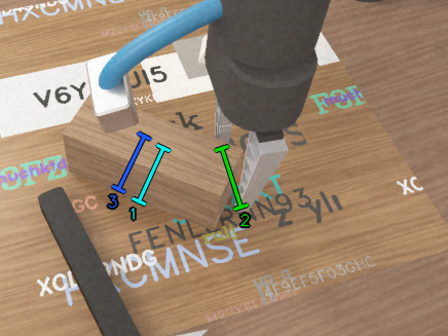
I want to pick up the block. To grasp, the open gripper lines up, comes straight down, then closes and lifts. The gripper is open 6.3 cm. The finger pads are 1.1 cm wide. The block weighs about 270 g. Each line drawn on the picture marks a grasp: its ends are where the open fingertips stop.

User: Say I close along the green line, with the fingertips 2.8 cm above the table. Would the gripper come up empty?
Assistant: Yes
